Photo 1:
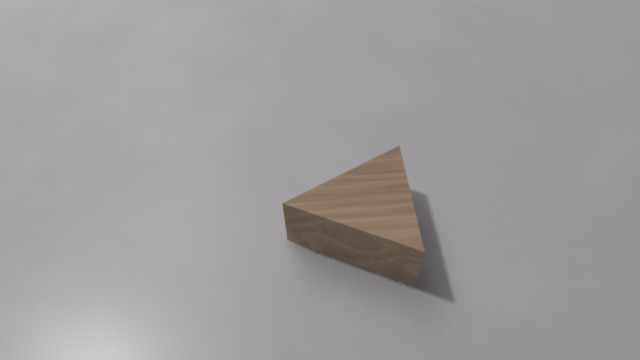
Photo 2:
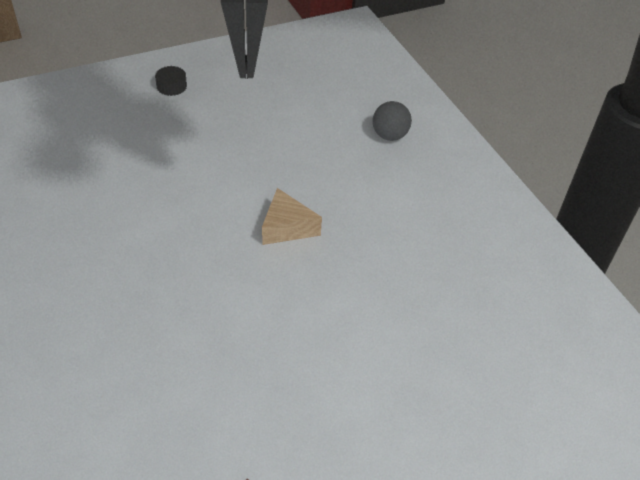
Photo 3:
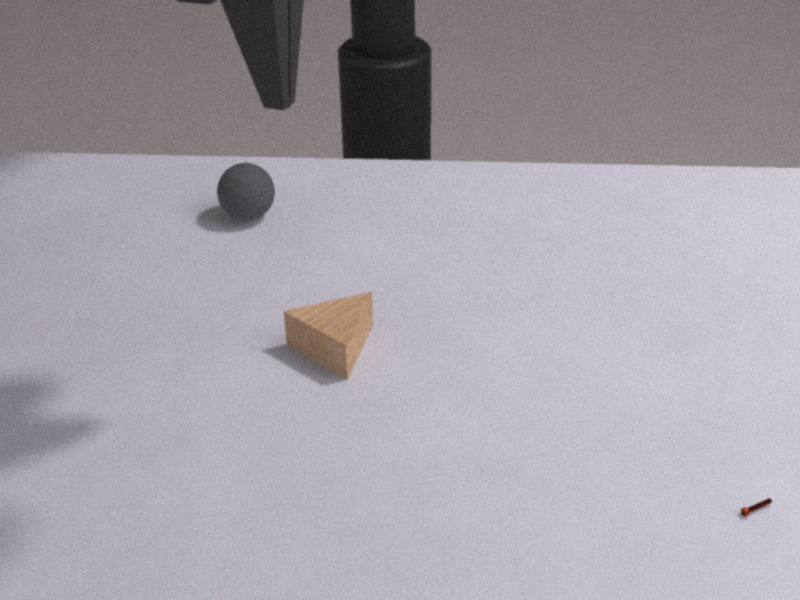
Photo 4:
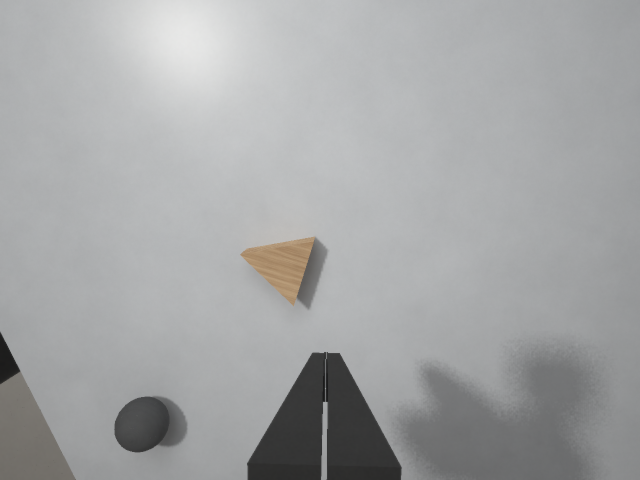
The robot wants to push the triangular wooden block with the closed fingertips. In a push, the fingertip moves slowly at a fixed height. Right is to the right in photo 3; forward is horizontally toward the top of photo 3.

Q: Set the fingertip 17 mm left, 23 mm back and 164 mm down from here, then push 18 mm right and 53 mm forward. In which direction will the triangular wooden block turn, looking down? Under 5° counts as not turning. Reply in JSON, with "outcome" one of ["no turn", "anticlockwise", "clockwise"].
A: {"outcome": "clockwise"}
